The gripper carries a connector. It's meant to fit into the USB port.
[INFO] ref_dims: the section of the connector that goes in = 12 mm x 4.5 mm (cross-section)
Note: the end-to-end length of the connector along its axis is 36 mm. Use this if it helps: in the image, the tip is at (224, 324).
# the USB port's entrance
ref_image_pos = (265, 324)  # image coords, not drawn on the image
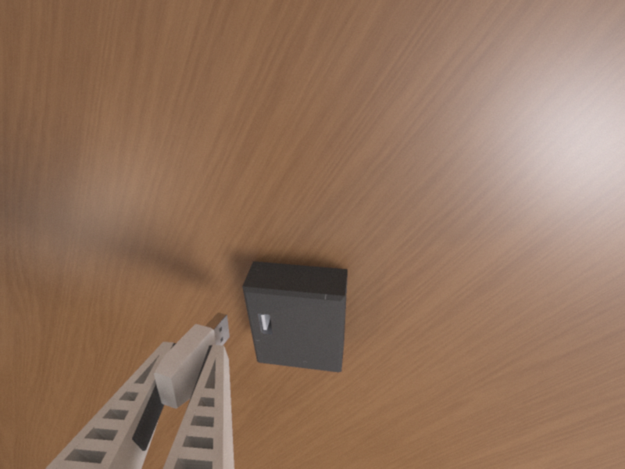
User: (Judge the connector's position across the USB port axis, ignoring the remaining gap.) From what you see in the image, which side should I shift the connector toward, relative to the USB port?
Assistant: The right
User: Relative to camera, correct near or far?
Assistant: Near
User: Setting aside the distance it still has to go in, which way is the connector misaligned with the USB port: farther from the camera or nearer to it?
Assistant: Farther
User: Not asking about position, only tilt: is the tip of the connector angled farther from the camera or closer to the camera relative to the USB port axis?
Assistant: farther
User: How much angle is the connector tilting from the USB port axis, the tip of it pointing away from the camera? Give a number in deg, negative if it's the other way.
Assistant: 7
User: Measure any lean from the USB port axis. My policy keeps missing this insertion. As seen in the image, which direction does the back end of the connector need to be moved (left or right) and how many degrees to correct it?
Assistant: Right, 14 degrees
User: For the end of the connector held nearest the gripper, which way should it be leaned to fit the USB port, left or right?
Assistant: right
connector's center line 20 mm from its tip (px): (194, 358)
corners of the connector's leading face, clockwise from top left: (217, 311), (227, 314), (229, 337), (220, 334)
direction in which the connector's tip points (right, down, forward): [0.33, -0.40, 0.85]
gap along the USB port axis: 3 mm
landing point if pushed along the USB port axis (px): (226, 319)
